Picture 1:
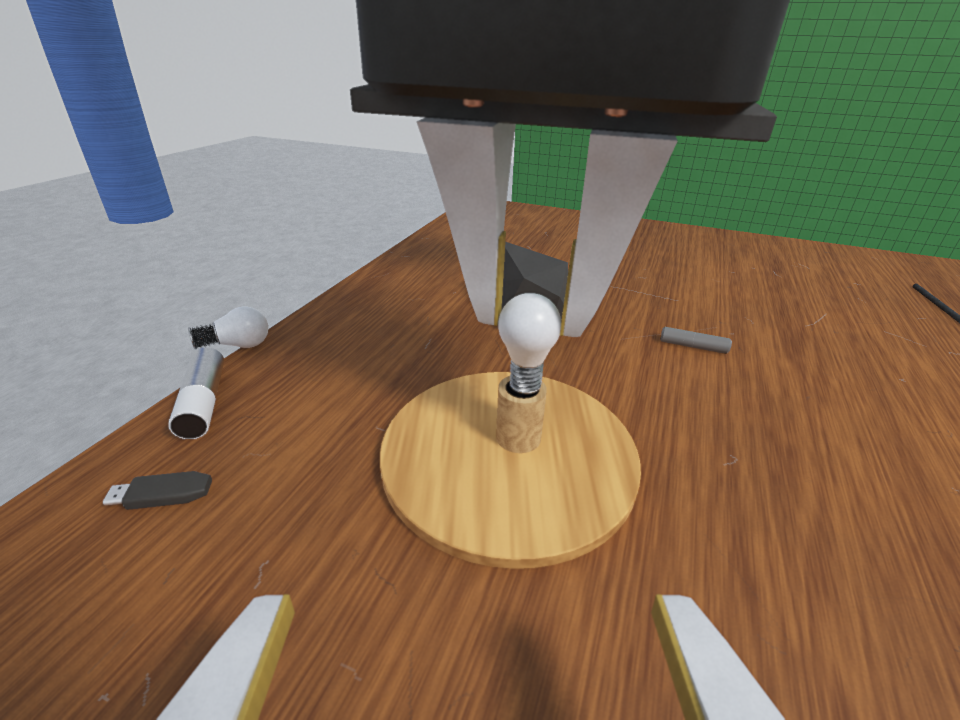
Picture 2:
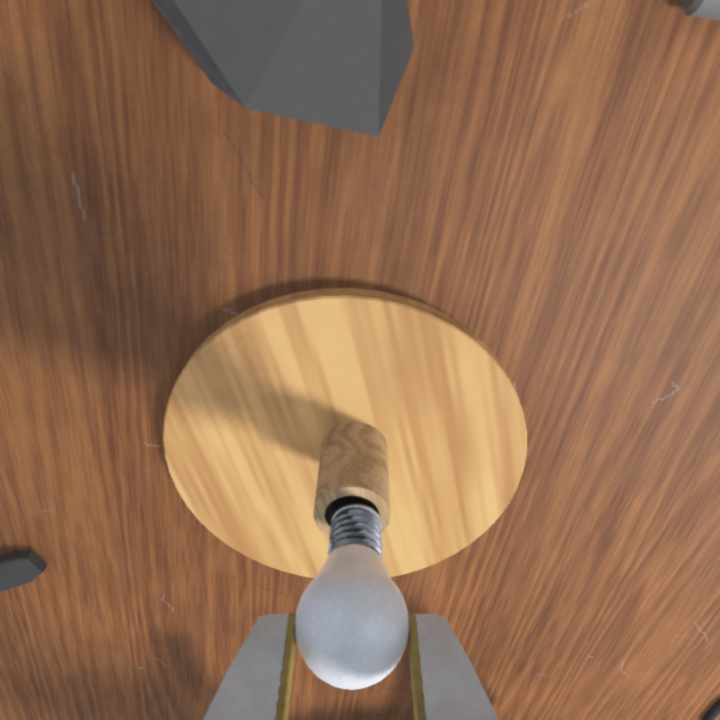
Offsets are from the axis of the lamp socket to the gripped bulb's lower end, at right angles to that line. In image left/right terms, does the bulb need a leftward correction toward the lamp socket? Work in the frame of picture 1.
Yes
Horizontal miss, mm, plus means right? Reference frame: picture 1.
1 mm
